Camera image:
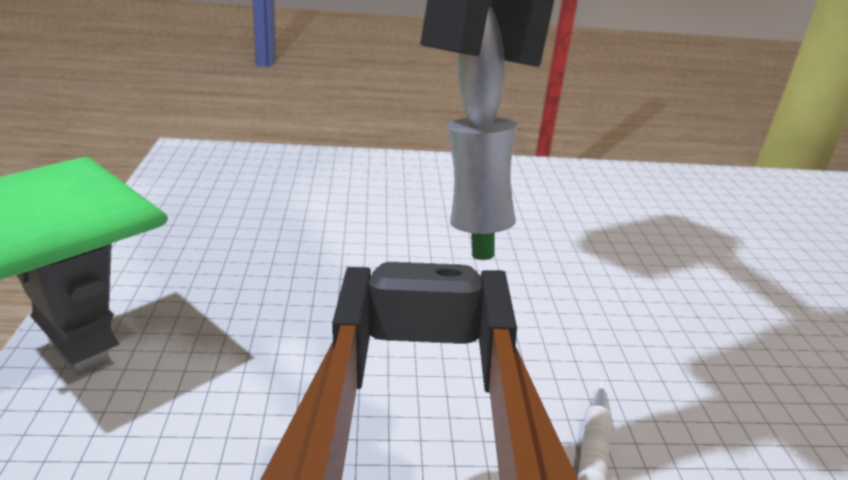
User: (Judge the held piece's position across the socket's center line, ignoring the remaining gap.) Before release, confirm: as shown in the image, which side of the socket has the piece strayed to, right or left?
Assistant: Right
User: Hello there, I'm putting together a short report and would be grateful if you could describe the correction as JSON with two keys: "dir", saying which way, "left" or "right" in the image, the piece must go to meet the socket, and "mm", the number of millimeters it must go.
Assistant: {"dir": "left", "mm": 8.8}
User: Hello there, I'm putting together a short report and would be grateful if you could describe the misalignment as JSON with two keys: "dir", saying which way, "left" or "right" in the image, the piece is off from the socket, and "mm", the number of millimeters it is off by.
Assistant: {"dir": "right", "mm": 8.8}
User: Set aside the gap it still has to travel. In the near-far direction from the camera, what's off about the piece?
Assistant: It's too far from the camera.
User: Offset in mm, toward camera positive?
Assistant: -12.7 mm
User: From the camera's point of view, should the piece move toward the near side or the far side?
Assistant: Toward the near side.
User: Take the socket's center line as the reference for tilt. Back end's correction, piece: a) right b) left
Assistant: a
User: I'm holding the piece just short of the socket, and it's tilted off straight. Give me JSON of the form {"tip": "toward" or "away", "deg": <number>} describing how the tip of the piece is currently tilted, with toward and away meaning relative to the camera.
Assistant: {"tip": "away", "deg": 7}
